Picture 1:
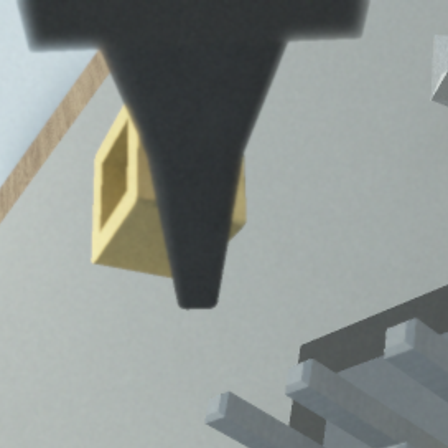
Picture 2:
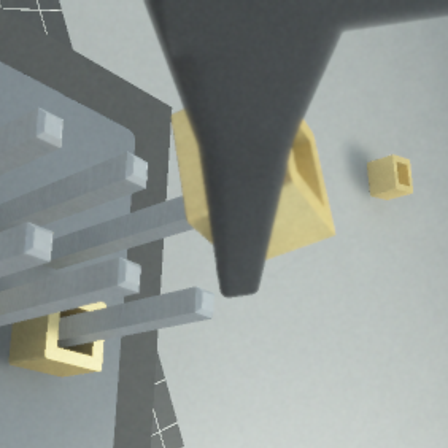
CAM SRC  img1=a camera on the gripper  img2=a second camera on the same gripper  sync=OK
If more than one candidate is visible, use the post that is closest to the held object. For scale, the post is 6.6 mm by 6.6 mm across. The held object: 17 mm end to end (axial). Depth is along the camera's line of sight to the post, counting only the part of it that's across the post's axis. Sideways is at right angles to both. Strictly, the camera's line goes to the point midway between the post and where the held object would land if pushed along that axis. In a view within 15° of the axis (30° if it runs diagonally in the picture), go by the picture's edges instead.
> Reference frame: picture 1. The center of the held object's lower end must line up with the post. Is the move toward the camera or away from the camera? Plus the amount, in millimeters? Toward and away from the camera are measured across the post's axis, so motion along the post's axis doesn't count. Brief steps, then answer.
Picture 1: leading end at [216, 199], post at [395, 335]
Picture 2: leading end at [206, 194], post at [42, 240]
Let g be the gap along the axis, d the offset away from picture 1's camera, and s the offset downward in picture 1
s ≈ -1.1 mm
In picture 1 it looks 35.8 mm out along the axis: 0.78 g + 0.63 d = 35.8
In picture 2 it looks 1.5 mm across the axis (down is positive): 0.97 d - 0.23 s = 1.5
Solving: g = 44.9 mm, d = 1.3 mm
Final answer: 1.3 mm toward
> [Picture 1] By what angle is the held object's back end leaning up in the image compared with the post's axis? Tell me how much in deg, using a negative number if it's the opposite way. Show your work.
Leading end at [216, 199]
10 mm back along its center line: [158, 186]
If it were straight, that would be at [168, 165]
The difference has a component of 23.2 px down in the image
At about 6.51 px/mm, that's 23.2 / 6.51 = 3.6 mm
Its back end leans asin(3.6 / 10) = 21° that way, so its leading end points up in the image
Final answer: -21
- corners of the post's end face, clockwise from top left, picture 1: [387, 329], [406, 322], [404, 341], [385, 348]
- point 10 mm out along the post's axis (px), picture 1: [359, 309]
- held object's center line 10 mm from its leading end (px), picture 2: [260, 172]
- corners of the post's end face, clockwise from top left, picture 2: [34, 227], [51, 234], [49, 253], [33, 247]
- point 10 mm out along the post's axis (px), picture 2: [73, 230]
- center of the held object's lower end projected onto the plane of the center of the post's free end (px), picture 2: [42, 248]
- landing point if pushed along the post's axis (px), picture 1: [396, 328]
